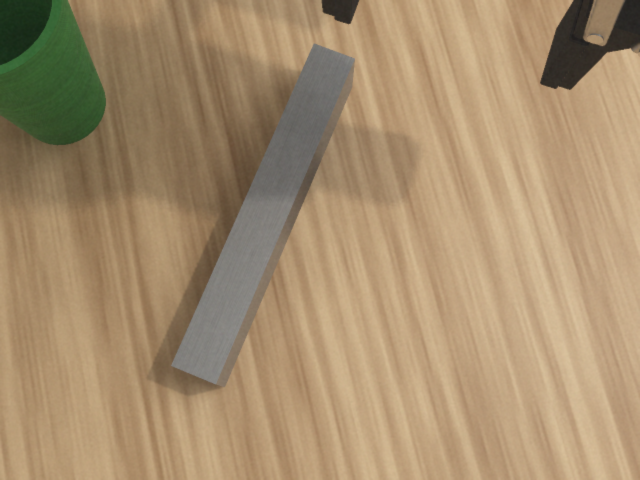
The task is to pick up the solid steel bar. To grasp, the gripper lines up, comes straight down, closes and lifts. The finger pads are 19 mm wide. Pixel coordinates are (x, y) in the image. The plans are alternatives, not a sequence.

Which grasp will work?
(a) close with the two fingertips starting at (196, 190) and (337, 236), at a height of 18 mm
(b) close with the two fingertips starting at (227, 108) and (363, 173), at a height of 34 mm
(a)

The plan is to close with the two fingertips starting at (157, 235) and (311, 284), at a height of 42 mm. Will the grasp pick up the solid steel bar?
No

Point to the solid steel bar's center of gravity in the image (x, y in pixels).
(269, 214)

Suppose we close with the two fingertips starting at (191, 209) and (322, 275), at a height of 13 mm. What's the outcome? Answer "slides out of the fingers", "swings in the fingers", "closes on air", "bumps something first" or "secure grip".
secure grip

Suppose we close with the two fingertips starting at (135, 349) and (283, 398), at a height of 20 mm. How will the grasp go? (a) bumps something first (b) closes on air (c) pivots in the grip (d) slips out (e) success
c

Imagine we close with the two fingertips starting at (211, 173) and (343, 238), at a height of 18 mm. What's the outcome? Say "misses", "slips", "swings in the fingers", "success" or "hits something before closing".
success
